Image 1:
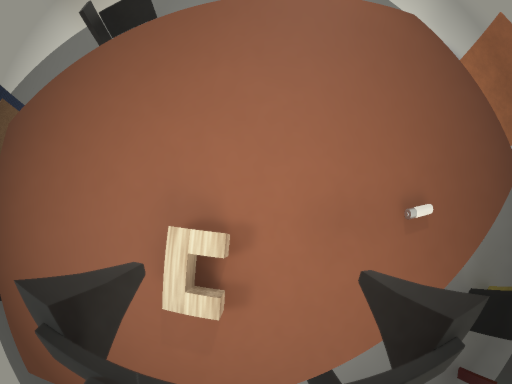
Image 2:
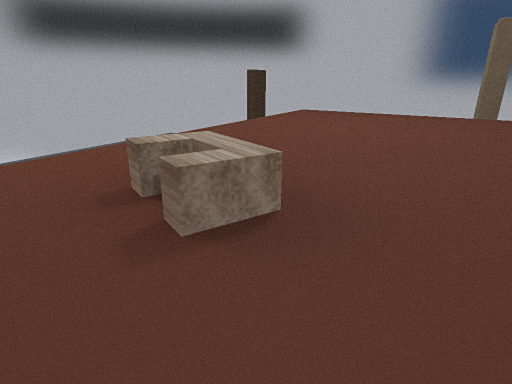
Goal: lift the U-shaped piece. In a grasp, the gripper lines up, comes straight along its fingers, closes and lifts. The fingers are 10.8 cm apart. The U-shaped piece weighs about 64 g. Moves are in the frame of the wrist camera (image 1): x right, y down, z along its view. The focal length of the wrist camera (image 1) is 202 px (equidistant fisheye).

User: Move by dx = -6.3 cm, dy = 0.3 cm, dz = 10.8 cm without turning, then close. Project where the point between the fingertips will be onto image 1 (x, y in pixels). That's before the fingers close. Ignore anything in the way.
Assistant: (191, 235)

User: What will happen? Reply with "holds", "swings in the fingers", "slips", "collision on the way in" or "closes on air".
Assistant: holds

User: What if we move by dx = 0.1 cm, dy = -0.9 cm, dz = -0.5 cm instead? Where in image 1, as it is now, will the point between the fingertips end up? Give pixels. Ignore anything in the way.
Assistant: (253, 267)

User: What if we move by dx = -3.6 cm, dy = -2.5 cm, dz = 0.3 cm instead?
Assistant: (175, 225)

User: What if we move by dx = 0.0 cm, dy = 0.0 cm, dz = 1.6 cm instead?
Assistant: (252, 268)
